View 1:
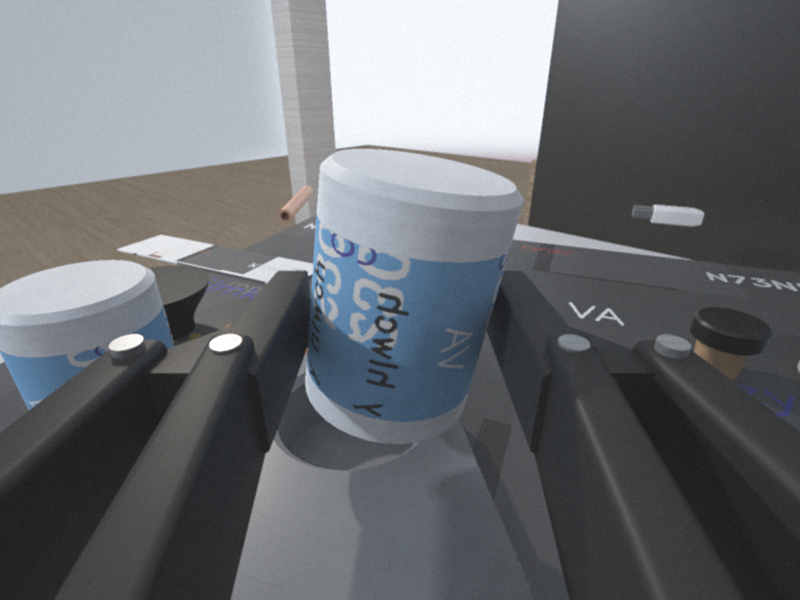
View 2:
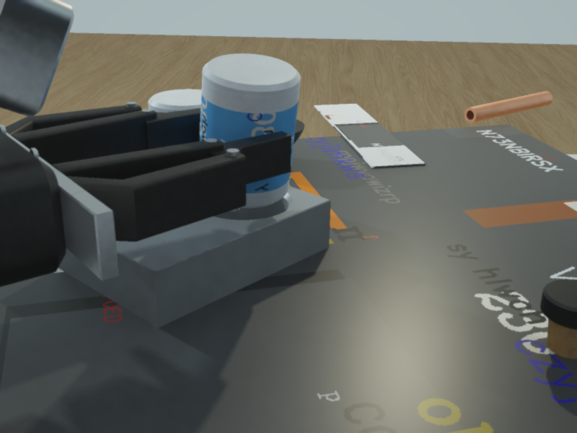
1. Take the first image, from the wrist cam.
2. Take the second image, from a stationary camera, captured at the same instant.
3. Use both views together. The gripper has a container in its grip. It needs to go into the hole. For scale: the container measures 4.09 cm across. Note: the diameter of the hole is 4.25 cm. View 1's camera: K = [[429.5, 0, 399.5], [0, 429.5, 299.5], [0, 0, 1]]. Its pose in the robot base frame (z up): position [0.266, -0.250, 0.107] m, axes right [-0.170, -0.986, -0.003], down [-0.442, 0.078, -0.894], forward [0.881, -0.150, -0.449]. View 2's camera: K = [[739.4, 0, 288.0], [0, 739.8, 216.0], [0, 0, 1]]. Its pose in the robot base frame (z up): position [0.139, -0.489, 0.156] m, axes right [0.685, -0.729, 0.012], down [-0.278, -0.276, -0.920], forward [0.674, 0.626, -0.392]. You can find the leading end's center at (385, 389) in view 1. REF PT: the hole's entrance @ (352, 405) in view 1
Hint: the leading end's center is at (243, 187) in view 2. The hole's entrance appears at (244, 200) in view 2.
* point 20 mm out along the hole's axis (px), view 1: (348, 346)
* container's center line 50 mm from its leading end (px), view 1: (419, 200)
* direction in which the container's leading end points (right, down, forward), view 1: [-0.15, 0.88, 0.45]
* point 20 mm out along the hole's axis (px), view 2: (243, 160)
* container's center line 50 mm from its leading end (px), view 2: (251, 82)
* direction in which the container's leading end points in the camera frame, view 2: [-0.10, 0.86, 0.51]
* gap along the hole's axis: 11 mm
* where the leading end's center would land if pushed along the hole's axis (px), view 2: (243, 210)
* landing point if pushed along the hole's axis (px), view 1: (386, 422)
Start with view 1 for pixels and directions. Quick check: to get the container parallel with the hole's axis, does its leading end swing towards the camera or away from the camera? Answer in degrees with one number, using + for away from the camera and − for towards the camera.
-1.6
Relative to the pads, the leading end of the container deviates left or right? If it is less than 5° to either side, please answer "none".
left
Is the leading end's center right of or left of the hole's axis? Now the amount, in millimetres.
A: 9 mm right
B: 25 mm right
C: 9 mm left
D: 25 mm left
A
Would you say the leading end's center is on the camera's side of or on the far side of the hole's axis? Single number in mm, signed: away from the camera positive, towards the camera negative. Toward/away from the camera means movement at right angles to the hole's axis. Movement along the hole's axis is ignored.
-8
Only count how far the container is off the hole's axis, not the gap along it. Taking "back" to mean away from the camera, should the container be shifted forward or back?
back
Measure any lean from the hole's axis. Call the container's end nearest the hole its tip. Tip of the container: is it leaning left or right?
Left.
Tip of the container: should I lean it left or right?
Right.
